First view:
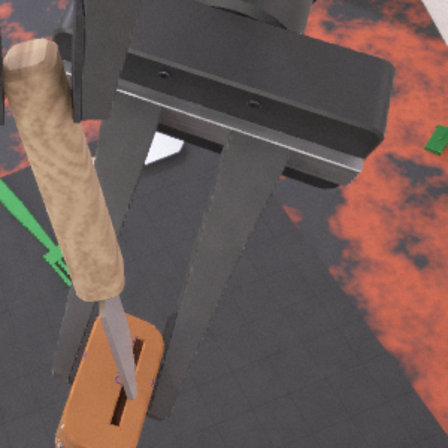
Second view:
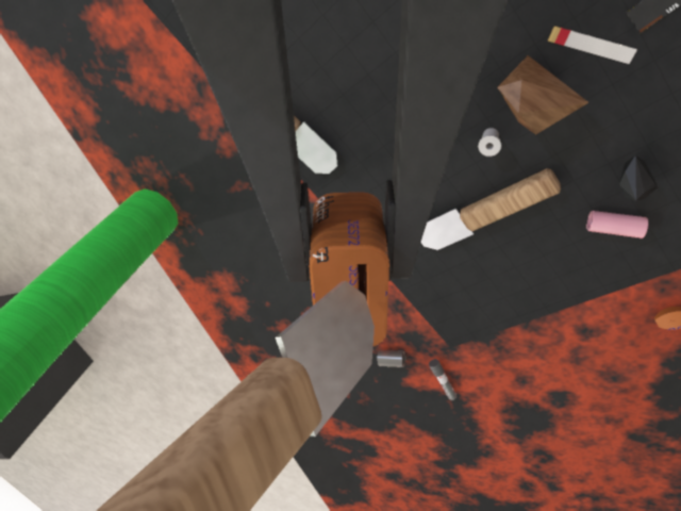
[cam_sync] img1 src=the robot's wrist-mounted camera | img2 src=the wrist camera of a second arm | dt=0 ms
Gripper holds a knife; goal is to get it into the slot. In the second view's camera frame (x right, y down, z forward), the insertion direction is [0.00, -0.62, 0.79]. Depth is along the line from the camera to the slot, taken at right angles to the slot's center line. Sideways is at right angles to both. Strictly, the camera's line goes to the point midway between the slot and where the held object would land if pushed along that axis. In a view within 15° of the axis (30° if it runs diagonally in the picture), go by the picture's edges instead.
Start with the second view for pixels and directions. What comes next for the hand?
Swing the knife's tail end 26.2° right and 17.4° away from the camera, pivoting on its leading end. Roll it 20.4° clockwise, as seen from its tail end. Move the knife 1.6 mm left and 0.7 mm towards the camera. Then guide it straight in.

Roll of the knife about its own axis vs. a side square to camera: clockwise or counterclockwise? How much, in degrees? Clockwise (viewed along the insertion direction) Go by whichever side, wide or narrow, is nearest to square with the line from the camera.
35.5° clockwise

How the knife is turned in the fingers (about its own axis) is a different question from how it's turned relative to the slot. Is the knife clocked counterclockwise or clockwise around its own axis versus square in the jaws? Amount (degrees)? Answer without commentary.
4.5° clockwise
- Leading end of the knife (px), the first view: (134, 380)
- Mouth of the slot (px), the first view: (128, 380)
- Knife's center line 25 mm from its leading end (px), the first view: (115, 321)
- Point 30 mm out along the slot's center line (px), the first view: (145, 348)
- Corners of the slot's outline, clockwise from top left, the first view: (136, 337), (144, 340), (119, 426), (110, 423)
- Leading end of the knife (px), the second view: (368, 311)
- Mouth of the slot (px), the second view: (362, 300)
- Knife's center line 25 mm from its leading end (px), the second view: (328, 353)
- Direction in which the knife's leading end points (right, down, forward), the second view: [0.46, -0.34, 0.82]
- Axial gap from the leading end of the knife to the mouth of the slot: 4.2 mm
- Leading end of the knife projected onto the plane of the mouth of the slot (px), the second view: (367, 301)
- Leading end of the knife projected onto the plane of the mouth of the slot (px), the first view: (132, 384)
